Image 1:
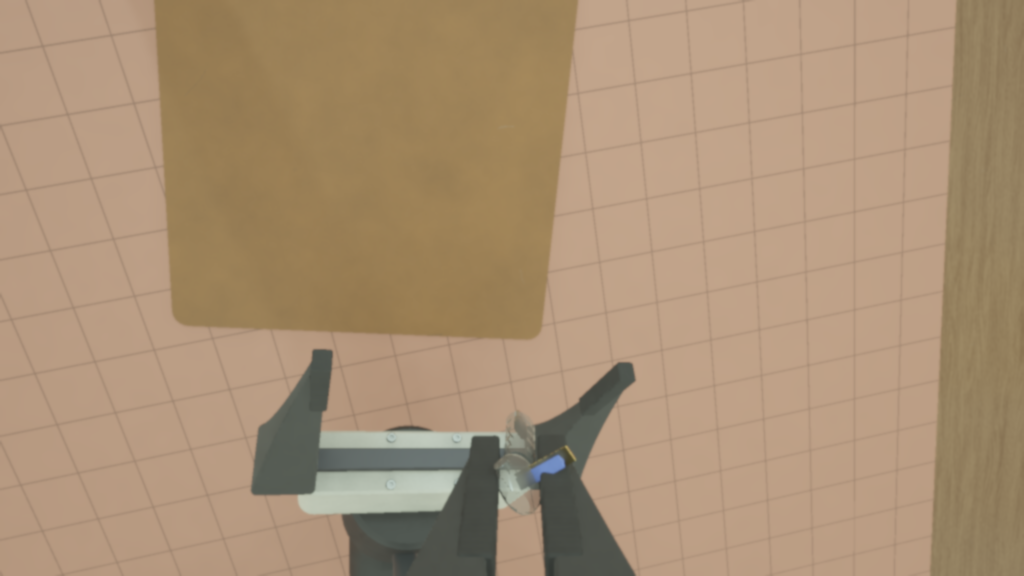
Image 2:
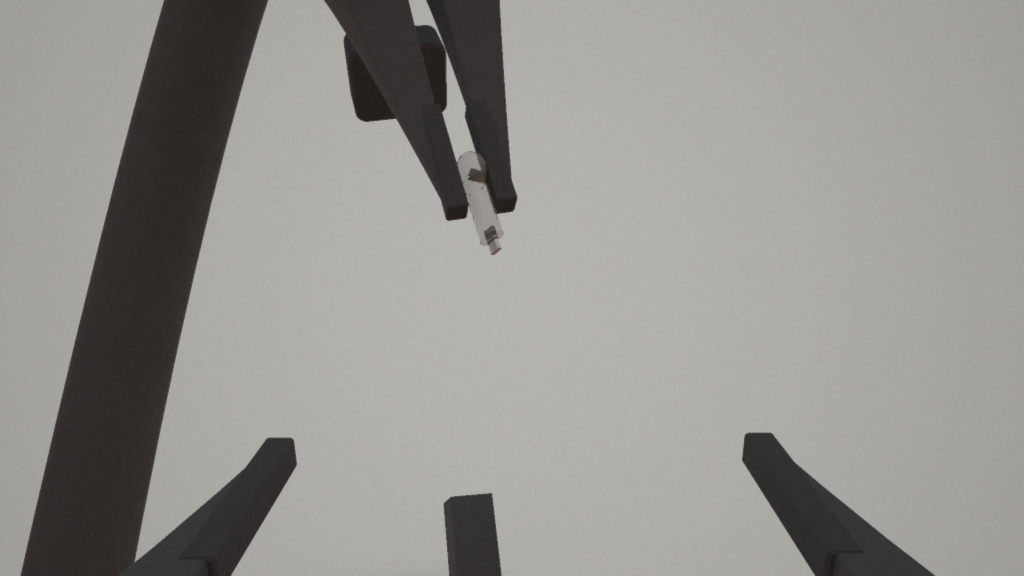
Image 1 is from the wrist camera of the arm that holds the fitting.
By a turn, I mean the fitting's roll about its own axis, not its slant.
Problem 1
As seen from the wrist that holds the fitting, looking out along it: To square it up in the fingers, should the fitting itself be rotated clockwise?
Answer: Yes
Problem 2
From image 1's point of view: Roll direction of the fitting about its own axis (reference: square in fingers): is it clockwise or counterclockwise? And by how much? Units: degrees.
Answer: 32° counterclockwise
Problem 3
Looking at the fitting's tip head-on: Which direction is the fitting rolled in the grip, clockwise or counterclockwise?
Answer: Clockwise
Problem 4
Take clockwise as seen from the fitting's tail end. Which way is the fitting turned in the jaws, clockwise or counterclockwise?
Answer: Counterclockwise
